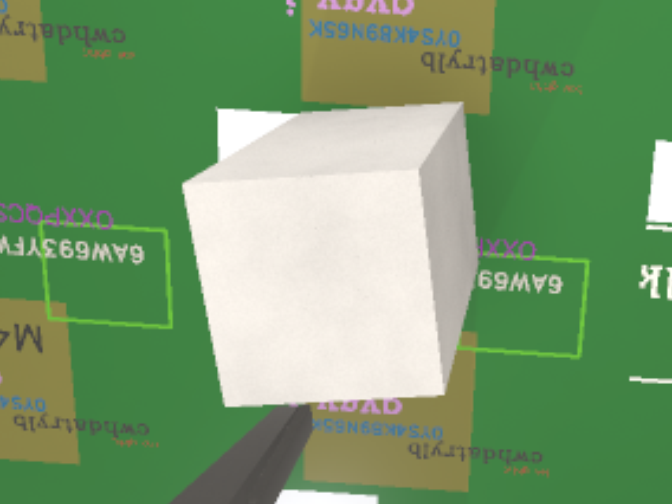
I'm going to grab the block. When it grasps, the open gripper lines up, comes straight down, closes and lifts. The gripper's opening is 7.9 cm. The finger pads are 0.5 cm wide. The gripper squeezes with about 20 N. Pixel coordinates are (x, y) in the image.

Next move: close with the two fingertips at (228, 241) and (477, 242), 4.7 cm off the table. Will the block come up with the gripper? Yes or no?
Yes
